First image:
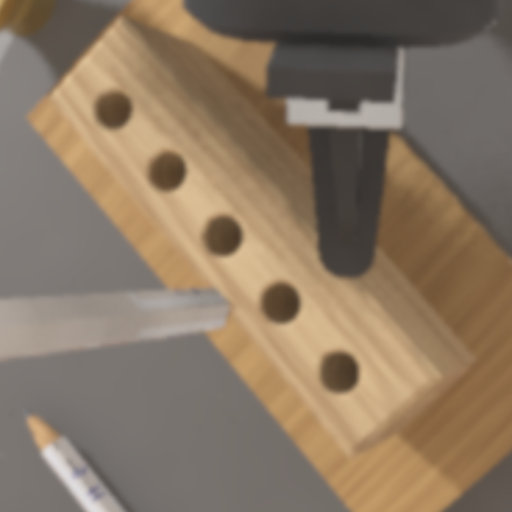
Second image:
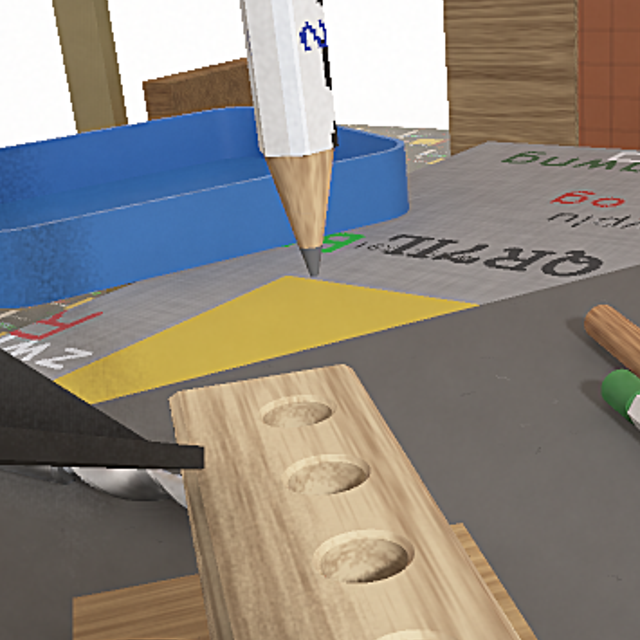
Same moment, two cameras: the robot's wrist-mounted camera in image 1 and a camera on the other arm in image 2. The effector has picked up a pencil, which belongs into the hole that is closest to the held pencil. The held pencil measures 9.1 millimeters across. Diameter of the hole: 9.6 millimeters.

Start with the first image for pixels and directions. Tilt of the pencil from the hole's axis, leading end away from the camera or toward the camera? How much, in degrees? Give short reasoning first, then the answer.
Leading end at (233, 307)
50 mm back along its center line: (134, 317)
If it were straight, that would be at (129, 317)
The difference has a component of 4.4 px toward the camera
At about 5.29 px/mm, that's 4.4 / 5.29 = 0.8 mm
Its back end leans asin(0.8 / 50) = 1° that way, so its leading end points away from the camera
Answer: 1° away
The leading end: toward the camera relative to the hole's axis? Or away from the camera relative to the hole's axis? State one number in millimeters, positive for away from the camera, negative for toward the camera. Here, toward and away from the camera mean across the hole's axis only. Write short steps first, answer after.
The first image: leading end at (233, 307), hole at (280, 303)
The second image: leading end at (314, 275), hole at (326, 473)
Let g be the gap along the axis, d the offset away from the first image's camera, and s the offset downward in the first image
s ≈ -0.3 mm
In the first image it looks 9.7 mm out along the axis: 0.32 g + 0.95 d = 9.7
In the second image it looks 22.3 mm out along the axis: 0.89 g - 0.21 d + 0.4 s = 22.3
Solving: g = 25.6 mm, d = 1.6 mm
Answer: 1.6
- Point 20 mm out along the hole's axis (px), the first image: (249, 306)
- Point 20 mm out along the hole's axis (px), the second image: (308, 319)
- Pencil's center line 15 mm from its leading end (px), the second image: (297, 140)
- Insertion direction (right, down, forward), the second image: [0.08, 0.90, 0.43]
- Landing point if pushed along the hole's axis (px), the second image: (336, 476)
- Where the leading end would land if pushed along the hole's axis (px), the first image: (274, 303)
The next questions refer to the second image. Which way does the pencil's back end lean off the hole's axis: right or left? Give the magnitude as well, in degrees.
1° left
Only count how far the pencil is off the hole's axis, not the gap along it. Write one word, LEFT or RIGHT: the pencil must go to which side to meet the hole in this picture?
LEFT
